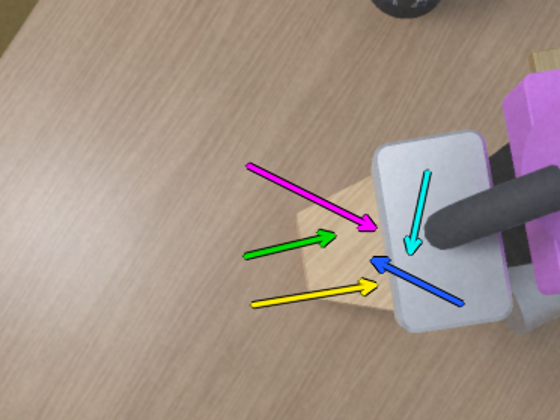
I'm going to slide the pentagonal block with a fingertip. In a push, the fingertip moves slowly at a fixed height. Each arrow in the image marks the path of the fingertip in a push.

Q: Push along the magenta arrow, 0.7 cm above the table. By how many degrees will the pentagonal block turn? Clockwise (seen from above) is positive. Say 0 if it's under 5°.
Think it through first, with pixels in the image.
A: The push goes from (248, 165) to (373, 227).
In the image, it goes mostly right.
The center of mass is at (358, 248).
The push's line passes above the center of mass.
Pushing right, above the center of mass, turns it clockwise.
Answer: 18
